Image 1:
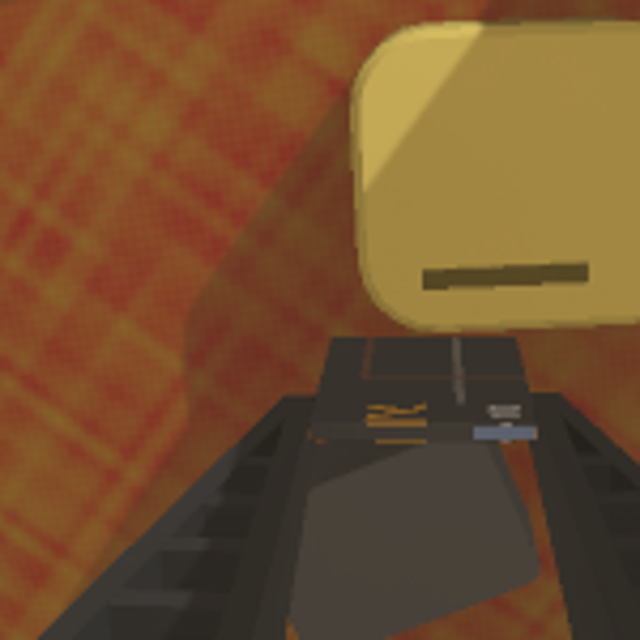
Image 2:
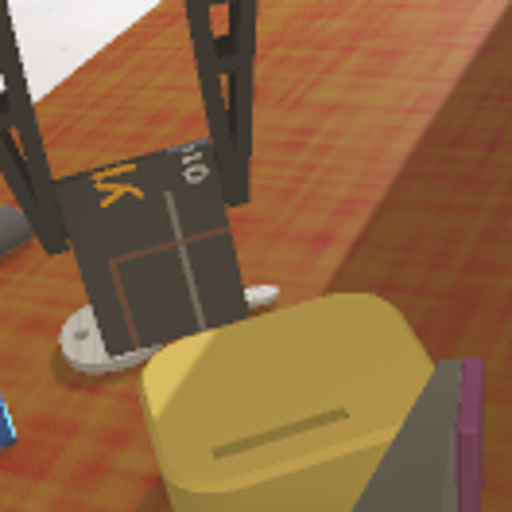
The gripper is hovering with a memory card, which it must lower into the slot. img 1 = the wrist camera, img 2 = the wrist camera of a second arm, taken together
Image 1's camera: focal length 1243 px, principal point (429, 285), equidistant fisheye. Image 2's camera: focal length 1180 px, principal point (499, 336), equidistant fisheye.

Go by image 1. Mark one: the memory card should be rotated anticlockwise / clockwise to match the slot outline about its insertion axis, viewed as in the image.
anticlockwise
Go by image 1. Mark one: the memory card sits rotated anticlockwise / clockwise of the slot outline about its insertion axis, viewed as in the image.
clockwise
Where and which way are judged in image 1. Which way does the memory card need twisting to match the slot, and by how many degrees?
Counterclockwise, 3°
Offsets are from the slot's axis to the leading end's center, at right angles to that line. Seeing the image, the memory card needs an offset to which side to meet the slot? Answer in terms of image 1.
The right
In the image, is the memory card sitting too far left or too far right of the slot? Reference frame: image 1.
Left
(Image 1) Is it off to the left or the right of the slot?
left
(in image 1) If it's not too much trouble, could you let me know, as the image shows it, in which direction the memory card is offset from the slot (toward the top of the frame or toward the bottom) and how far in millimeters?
Toward the bottom of the frame, 3 mm
